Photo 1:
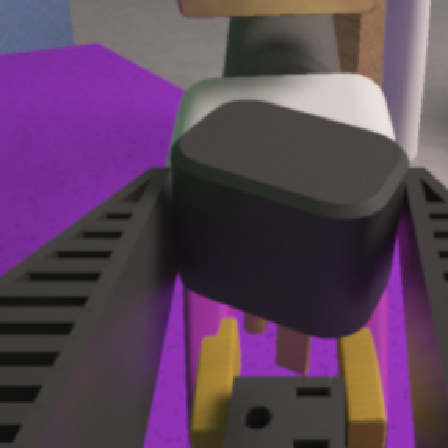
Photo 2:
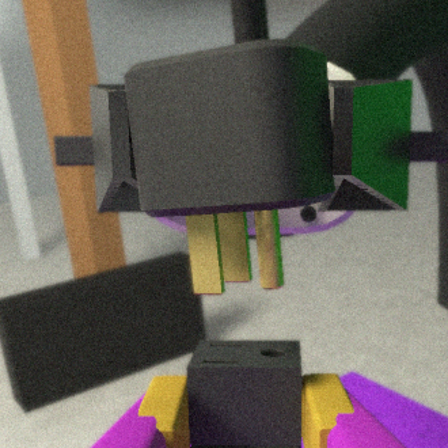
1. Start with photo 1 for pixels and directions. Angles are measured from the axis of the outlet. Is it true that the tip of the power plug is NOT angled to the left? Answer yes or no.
no

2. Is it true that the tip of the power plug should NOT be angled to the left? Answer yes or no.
yes

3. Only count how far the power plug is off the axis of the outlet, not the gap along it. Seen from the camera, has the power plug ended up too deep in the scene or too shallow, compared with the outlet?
Too deep

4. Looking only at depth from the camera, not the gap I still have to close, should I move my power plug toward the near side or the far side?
Toward the near side.

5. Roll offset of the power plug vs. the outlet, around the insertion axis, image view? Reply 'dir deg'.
cw 22
